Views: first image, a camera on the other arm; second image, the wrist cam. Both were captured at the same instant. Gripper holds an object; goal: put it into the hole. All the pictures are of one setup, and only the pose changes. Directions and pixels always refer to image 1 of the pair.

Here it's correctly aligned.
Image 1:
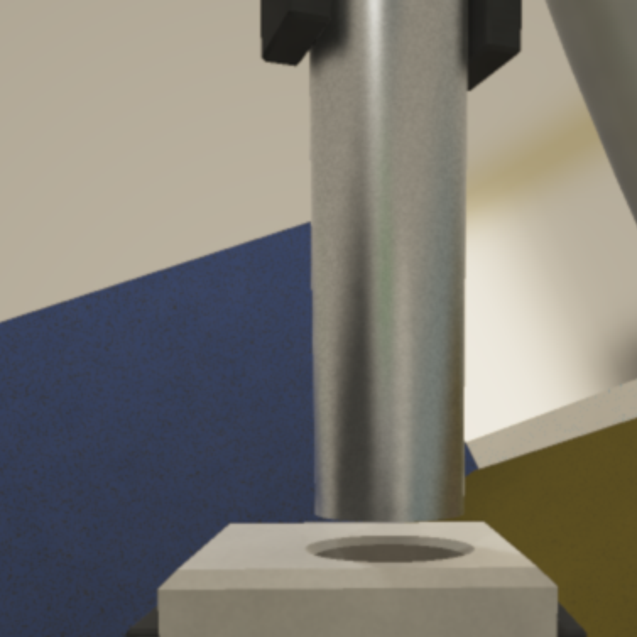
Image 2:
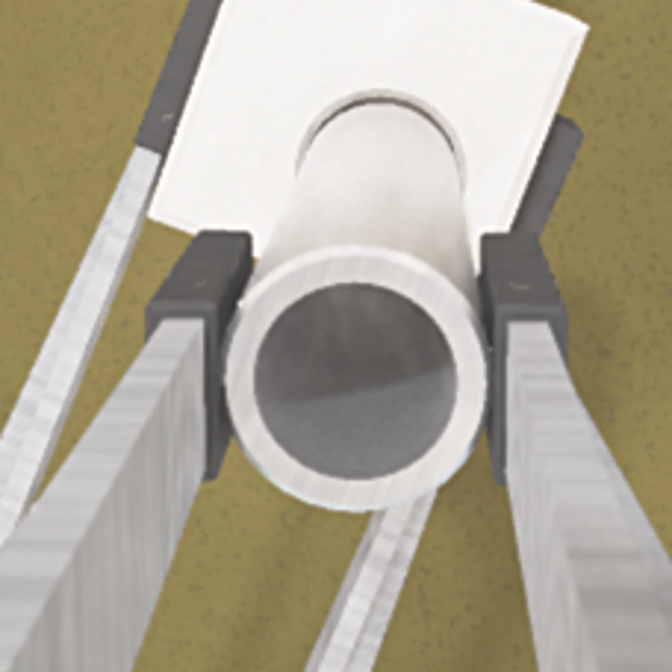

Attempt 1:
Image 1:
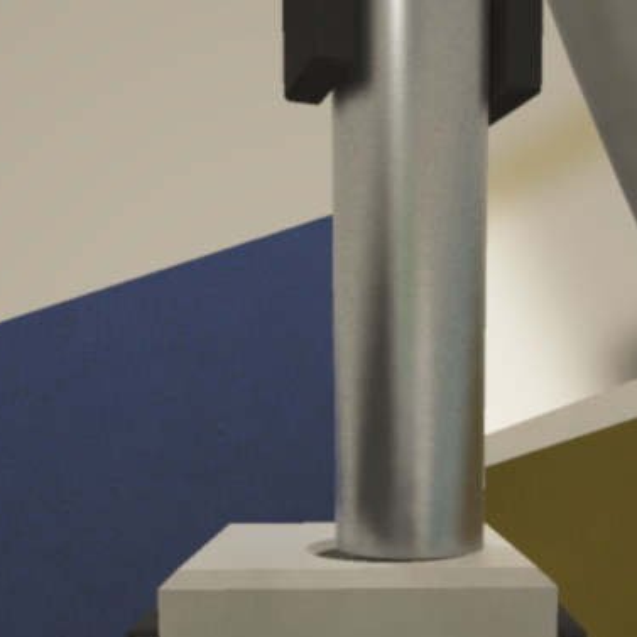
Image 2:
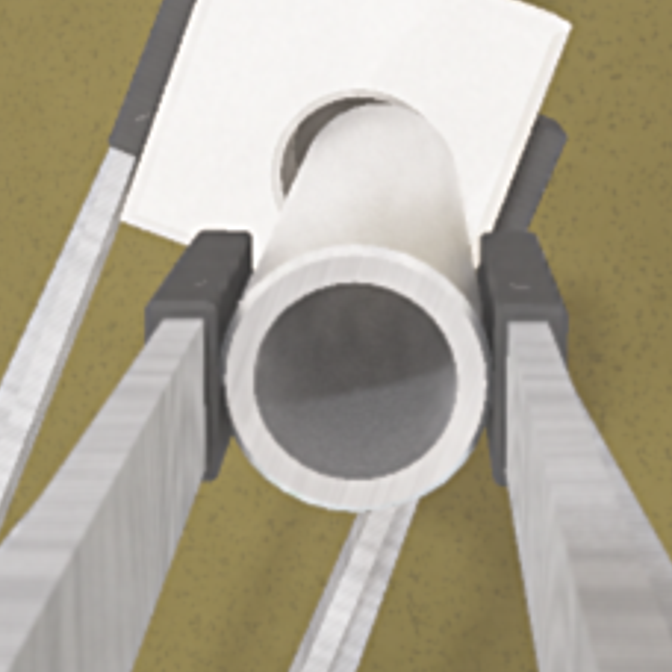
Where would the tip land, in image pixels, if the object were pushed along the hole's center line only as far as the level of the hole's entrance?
[409, 546]
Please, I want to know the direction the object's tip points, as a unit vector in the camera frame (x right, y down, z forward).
[0.01, 0.99, 0.11]

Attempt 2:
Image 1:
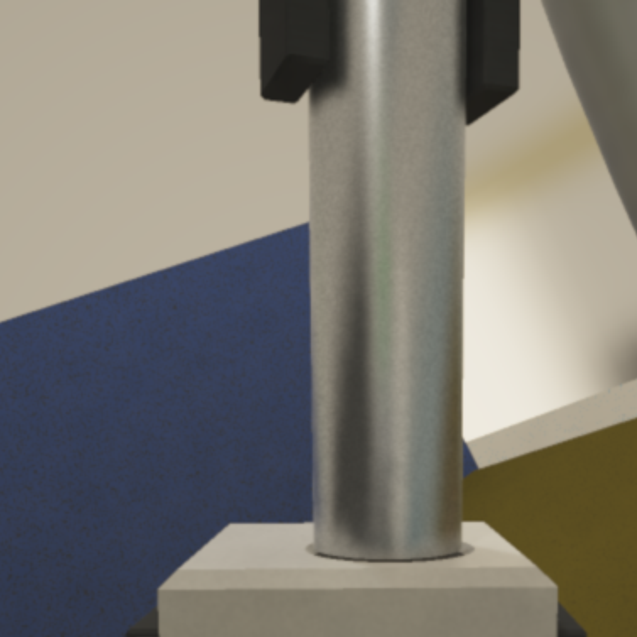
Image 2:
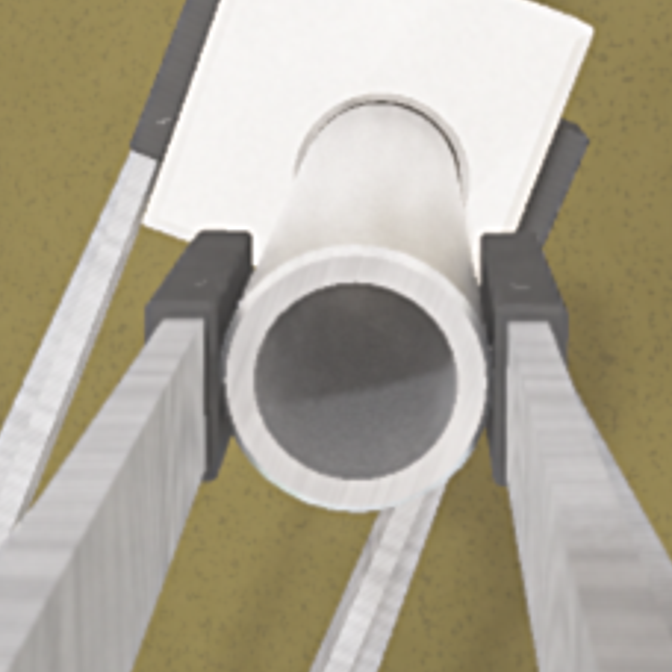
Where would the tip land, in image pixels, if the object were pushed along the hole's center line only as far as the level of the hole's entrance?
[387, 547]
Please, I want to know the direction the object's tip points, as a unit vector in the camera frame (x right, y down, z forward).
[0.01, 0.99, 0.11]

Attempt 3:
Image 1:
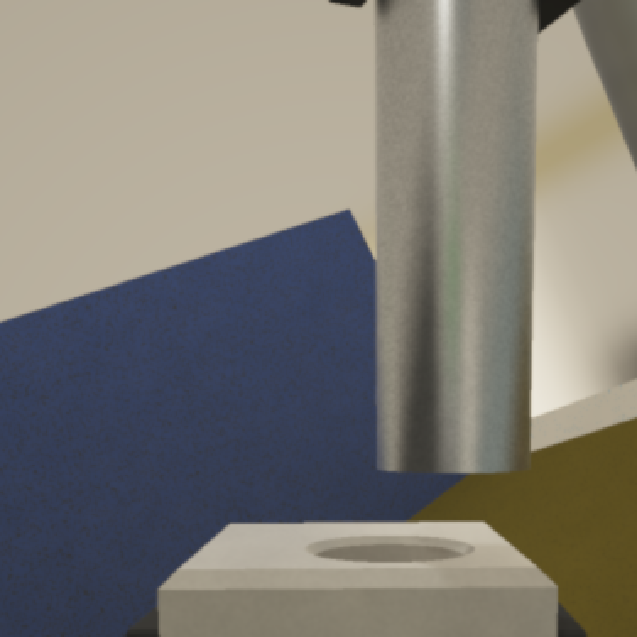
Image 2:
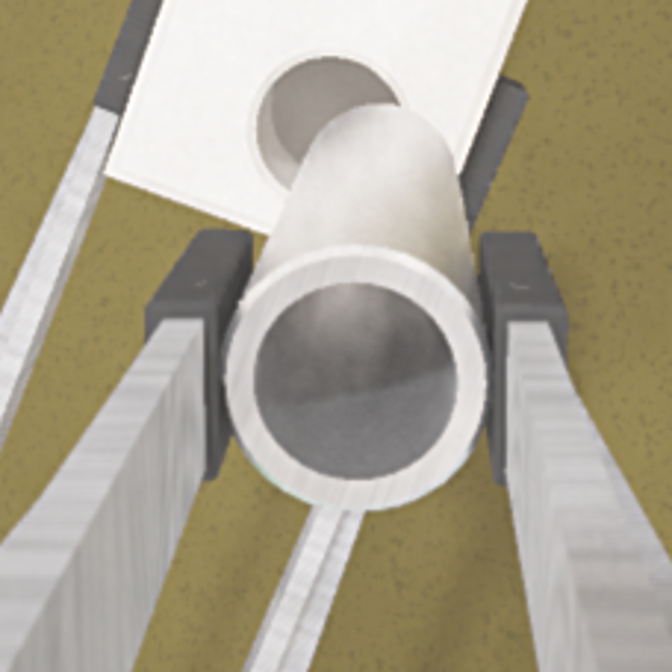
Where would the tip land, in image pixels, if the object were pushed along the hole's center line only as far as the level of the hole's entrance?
[452, 549]
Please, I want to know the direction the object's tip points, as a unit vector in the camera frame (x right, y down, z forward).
[0.01, 0.99, 0.11]

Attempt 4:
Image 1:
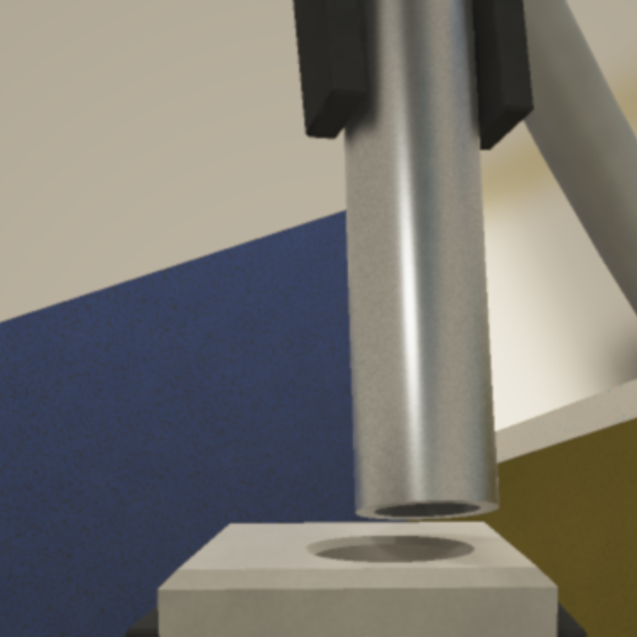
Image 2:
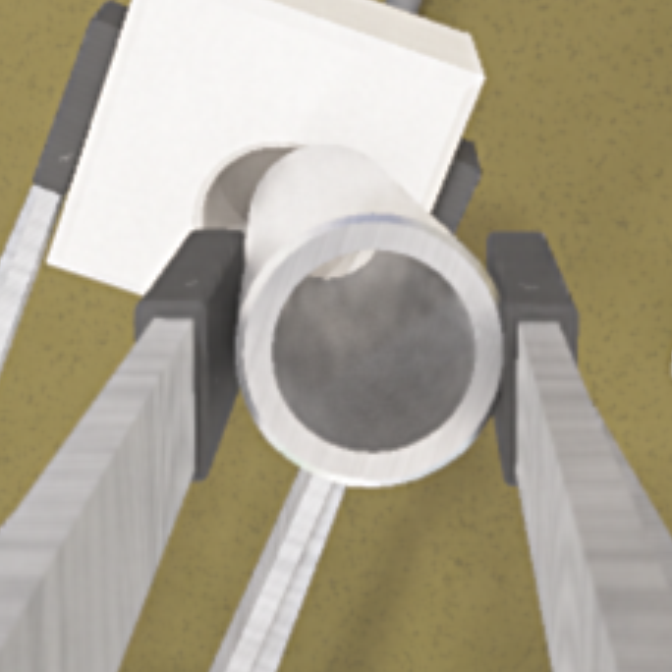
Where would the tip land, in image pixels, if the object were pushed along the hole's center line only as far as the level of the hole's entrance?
[426, 542]
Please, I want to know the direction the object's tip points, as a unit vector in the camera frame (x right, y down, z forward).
[0.03, 0.99, -0.13]

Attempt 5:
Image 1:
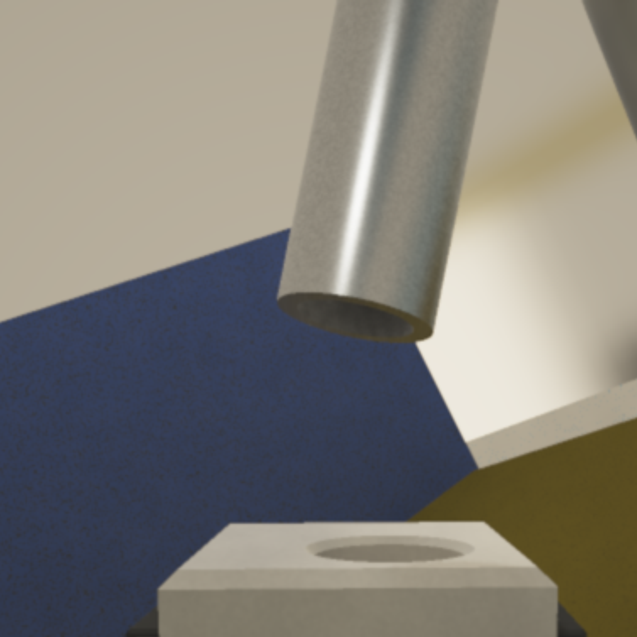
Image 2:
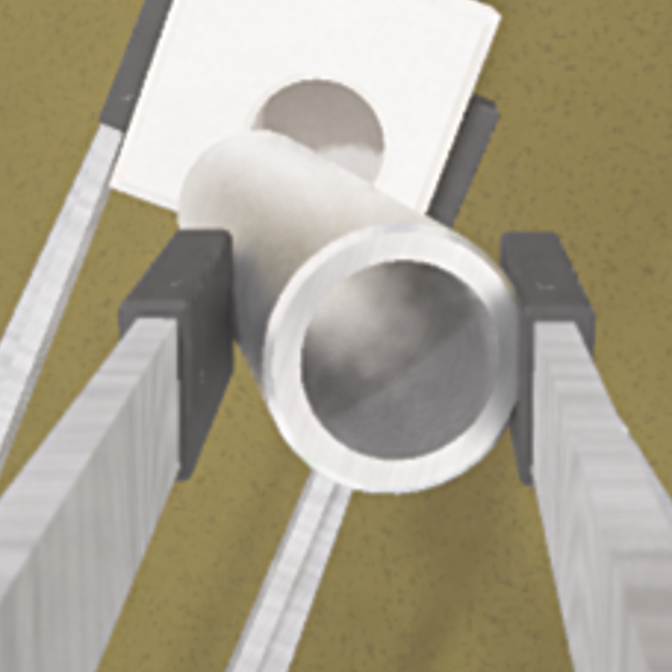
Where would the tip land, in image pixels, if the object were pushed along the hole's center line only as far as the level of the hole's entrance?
[356, 554]
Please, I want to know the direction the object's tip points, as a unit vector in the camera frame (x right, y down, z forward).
[-0.19, 0.98, -0.02]
